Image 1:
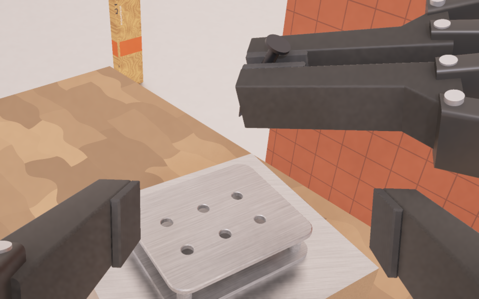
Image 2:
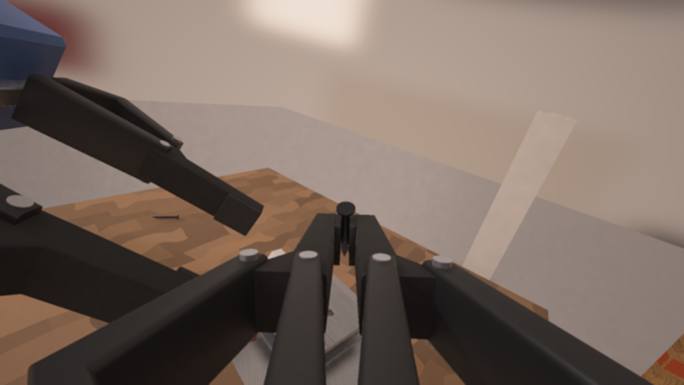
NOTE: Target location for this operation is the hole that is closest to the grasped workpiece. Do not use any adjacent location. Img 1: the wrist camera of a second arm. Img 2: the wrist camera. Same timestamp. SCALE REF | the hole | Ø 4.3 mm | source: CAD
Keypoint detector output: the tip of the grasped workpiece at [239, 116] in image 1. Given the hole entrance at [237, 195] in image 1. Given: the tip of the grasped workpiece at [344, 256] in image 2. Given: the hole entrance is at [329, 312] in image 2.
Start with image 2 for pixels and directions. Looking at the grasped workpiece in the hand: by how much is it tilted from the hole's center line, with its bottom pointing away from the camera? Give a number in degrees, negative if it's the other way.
20
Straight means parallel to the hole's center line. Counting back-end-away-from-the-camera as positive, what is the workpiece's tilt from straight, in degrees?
-20 degrees
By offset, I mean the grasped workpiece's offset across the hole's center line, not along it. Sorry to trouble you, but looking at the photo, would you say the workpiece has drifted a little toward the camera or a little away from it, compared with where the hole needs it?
away
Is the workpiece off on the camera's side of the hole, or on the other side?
the other side
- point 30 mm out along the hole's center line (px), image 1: [243, 130]
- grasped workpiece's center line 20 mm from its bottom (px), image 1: [261, 75]
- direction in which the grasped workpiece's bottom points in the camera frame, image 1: [-0.36, 0.60, 0.72]
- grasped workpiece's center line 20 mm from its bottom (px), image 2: [345, 229]
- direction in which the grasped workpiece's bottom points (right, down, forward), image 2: [-0.01, 0.74, 0.67]
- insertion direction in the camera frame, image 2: [-0.21, 0.89, 0.40]
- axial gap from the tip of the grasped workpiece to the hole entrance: 36 mm
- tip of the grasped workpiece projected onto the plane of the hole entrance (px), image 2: [329, 309]
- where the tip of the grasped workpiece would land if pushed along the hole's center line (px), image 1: [232, 194]
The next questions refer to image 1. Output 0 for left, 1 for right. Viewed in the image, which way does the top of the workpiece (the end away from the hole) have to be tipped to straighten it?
0
